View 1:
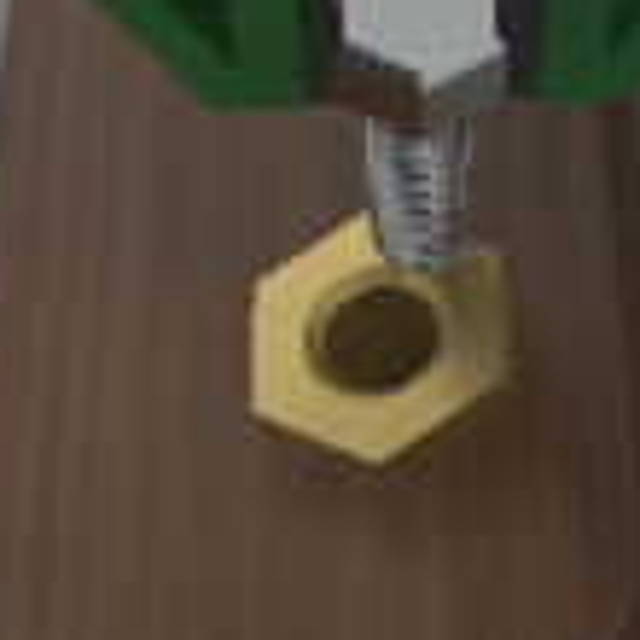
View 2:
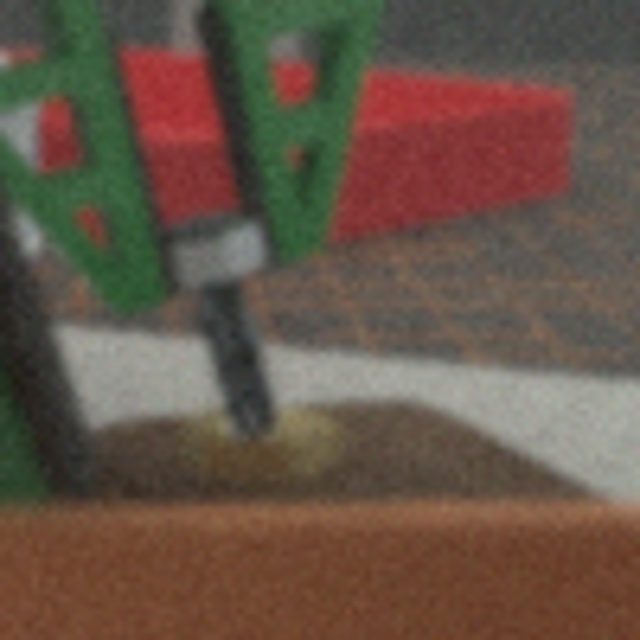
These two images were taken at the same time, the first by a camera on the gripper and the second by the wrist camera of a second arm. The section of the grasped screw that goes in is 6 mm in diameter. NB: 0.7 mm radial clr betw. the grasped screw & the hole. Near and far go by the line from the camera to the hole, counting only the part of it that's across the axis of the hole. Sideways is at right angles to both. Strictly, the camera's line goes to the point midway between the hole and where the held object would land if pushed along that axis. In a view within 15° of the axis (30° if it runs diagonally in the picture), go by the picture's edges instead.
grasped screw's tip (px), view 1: (416, 234)
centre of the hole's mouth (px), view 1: (375, 330)
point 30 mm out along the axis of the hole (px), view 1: (229, 43)
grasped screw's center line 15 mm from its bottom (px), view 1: (417, 93)
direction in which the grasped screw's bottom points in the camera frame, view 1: [0.04, 0.58, 0.81]
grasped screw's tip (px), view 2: (254, 430)
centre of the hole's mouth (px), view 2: (260, 422)
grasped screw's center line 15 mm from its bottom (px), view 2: (222, 297)
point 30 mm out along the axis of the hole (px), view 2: (260, 148)
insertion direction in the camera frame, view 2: [-0.04, 0.96, 0.27]
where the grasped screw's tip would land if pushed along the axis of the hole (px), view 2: (254, 437)
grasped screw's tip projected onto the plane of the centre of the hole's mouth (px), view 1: (419, 241)

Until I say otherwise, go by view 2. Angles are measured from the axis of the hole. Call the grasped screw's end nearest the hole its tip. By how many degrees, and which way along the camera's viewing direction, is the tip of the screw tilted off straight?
5° away from the camera

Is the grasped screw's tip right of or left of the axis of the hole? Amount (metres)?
0.0006 m left

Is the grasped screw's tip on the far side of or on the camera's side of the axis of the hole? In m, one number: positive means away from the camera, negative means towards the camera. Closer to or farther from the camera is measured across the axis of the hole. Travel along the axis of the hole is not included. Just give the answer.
-0.0066

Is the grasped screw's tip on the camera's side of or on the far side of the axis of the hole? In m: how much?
0.0066 m to the camera's side
